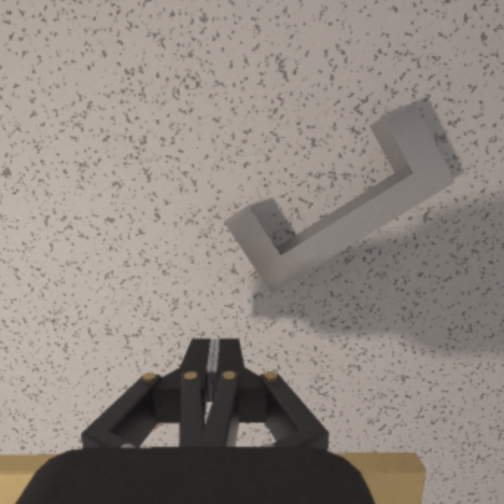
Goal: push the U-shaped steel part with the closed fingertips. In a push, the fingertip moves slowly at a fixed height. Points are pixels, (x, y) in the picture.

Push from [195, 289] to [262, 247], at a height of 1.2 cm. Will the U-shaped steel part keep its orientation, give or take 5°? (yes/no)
yes
